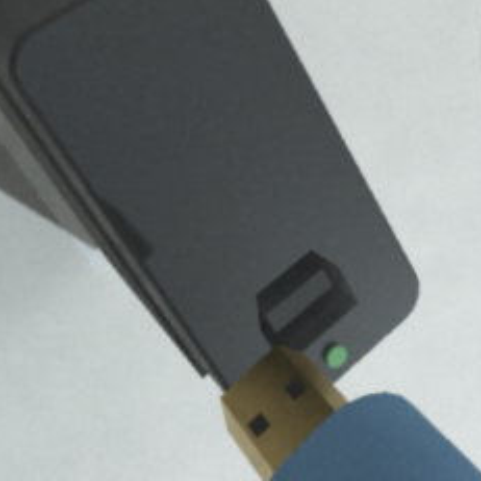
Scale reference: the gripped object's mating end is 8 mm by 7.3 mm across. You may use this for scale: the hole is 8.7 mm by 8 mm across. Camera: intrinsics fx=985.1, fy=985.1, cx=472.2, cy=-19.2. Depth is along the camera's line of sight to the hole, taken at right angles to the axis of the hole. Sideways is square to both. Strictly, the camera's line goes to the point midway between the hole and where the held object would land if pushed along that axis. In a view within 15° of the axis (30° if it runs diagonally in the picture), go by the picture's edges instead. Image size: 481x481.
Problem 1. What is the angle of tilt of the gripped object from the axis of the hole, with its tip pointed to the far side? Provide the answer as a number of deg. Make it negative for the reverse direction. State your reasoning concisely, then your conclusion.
If it were straight, the gripped object would be seen about 38° from end-on
It's seen about 40° from end-on
Its tail end leans 40 - 38 = 2° to the far side, so its tip points to the near side
Answer: -2

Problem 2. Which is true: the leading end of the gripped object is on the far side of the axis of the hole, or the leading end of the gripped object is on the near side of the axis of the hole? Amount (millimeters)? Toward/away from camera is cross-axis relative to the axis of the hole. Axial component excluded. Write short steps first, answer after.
Tip at (270, 395), hole at (303, 303)
Gap along the axis ≈ 8.2 mm
Pushed straight in, it lands at (231, 351)
Its miss has a component of 20.7 px to the near side
Scale that way ≈ 9.21 px/mm
Offset = 20.7 / 9.21 = 2.2 mm
Answer: near side, 2.2 mm

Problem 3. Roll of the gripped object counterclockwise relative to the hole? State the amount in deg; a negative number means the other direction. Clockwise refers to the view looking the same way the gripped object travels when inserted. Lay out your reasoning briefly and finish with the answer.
Across its tip, its midline runs from (230, 434) to (308, 358)
Matched to the hole, that would run from (228, 431) to (311, 361)
So it's rolled about 6° counterclockwise
Answer: 6

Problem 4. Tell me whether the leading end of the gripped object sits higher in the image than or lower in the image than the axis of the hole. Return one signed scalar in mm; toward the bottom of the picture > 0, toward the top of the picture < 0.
7.0
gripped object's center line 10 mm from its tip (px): (328, 466)
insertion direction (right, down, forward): [-0.58, -0.13, 0.80]
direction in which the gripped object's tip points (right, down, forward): [-0.58, -0.18, 0.80]
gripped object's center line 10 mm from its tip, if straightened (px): (328, 460)
